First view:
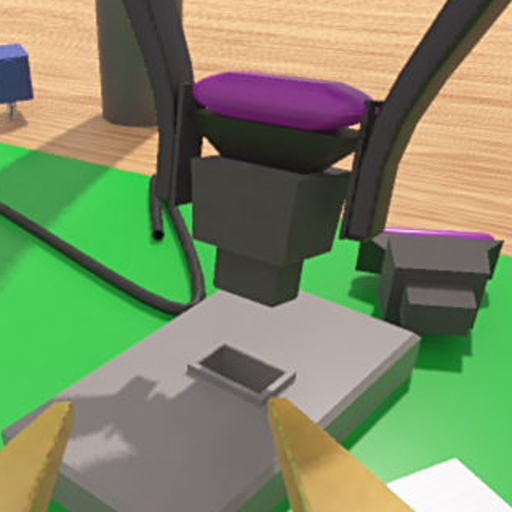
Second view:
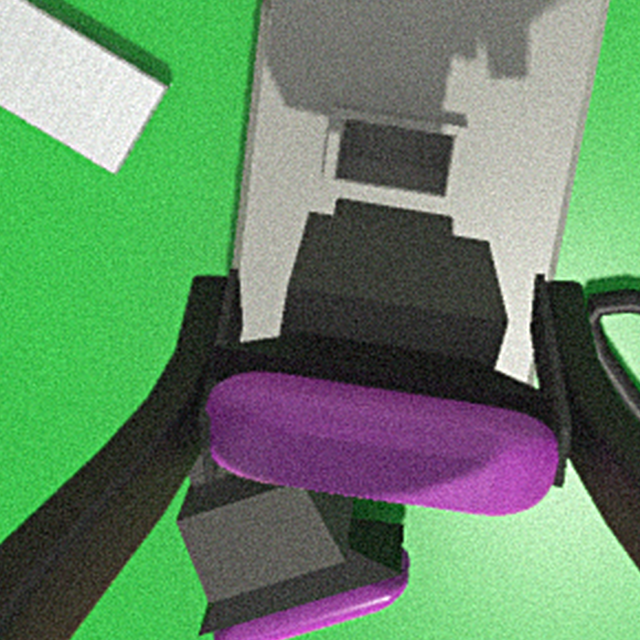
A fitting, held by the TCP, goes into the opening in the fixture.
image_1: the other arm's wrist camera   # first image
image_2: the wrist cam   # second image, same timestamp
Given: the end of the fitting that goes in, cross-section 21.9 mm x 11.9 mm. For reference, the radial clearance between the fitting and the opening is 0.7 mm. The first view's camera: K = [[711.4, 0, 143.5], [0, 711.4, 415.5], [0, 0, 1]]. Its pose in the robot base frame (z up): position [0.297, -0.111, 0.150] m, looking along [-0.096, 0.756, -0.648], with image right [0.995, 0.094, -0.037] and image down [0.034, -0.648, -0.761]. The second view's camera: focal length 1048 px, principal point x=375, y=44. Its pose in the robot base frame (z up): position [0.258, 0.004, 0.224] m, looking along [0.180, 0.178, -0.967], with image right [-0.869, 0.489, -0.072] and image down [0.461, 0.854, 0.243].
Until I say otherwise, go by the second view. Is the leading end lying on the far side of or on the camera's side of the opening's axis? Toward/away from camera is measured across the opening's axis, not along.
Far side
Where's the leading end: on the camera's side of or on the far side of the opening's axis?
Far side
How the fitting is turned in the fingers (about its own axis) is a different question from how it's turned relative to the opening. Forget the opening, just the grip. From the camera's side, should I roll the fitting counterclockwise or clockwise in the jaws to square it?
counterclockwise
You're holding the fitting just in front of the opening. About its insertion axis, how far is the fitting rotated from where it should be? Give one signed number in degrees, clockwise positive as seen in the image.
+3°
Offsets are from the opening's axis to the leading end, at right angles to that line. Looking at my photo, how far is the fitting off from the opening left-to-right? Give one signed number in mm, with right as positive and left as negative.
+1.3 mm
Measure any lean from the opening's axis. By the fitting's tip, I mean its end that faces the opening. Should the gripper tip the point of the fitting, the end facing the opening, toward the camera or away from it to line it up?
Away from it
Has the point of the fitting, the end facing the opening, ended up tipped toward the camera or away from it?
Toward the camera
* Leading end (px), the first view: x=254, y=293
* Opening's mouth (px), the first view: x=241, y=367
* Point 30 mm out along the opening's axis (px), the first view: x=246, y=280
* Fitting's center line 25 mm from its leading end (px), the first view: x=265, y=206
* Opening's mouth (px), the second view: x=393, y=157
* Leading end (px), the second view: x=389, y=231
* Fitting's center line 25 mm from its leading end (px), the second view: x=386, y=320
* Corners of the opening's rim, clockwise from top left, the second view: x=342, y=119, x=454, y=136, x=444, y=195, x=334, y=178
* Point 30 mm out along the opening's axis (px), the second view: x=384, y=215
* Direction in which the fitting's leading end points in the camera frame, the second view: [0.03, -0.43, 0.90]
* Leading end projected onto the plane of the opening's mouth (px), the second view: x=395, y=186
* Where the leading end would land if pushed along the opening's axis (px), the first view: x=249, y=356
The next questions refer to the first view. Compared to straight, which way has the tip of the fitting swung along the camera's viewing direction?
Toward the camera
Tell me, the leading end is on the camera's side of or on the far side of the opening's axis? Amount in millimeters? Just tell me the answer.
5.8 mm to the far side
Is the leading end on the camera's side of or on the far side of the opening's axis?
Far side
